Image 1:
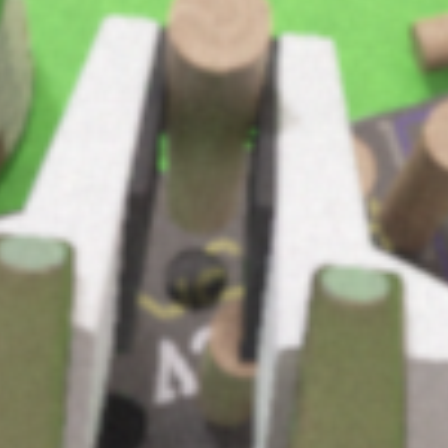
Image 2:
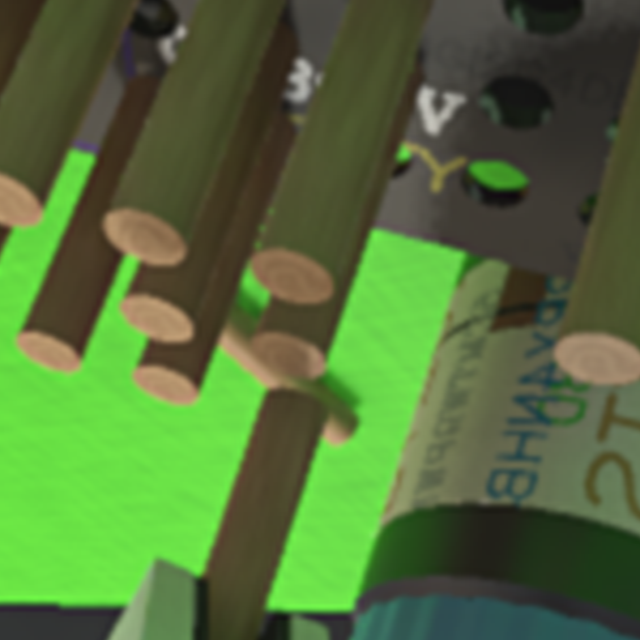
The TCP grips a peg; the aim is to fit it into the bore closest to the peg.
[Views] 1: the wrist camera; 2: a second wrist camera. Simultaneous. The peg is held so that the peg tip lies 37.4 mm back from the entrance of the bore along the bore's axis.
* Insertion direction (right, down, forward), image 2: [0.32, -0.90, 0.30]
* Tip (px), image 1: [201, 198]
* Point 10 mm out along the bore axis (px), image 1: [198, 263]
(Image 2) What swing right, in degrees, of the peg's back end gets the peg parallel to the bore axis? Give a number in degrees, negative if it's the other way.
-1
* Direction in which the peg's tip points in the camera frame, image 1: [-0.09, 0.40, 0.91]
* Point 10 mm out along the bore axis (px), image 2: [357, 217]
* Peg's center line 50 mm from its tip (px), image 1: [217, 53]
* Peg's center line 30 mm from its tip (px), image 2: [222, 625]
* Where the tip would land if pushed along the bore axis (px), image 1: [190, 268]
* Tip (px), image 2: [295, 405]
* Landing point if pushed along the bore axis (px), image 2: [379, 165]
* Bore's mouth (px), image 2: [378, 156]
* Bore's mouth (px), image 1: [196, 280]
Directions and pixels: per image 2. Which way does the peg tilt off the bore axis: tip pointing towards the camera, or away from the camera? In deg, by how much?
0°
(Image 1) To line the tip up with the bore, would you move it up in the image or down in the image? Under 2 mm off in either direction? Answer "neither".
neither
